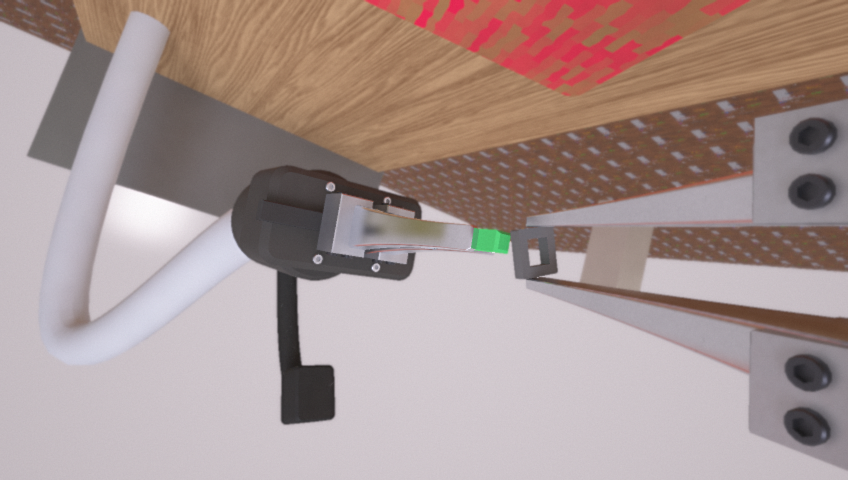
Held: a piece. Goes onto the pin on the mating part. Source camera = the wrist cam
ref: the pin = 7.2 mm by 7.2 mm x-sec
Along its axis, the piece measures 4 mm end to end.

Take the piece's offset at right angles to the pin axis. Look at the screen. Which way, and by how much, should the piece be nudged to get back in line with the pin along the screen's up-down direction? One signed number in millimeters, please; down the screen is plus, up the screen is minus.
-2 mm
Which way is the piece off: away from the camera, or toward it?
away
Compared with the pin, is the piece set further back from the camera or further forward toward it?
Further back
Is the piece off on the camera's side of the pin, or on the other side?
the other side
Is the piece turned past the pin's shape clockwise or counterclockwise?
counterclockwise
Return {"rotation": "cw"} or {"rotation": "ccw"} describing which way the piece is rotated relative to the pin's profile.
{"rotation": "ccw"}
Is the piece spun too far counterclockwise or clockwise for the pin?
Counterclockwise
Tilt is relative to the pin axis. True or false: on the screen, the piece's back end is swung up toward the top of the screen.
True
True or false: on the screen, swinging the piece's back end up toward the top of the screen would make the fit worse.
True
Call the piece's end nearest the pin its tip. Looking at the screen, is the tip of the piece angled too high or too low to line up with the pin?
Too low
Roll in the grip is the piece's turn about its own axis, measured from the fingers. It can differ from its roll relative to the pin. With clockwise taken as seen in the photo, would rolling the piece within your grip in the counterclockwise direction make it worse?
Yes
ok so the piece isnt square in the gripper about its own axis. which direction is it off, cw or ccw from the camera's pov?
ccw
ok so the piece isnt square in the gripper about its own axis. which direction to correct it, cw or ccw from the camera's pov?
cw
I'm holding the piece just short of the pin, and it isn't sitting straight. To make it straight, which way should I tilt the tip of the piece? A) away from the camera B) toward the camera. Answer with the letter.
B
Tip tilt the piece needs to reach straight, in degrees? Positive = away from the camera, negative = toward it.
-6°
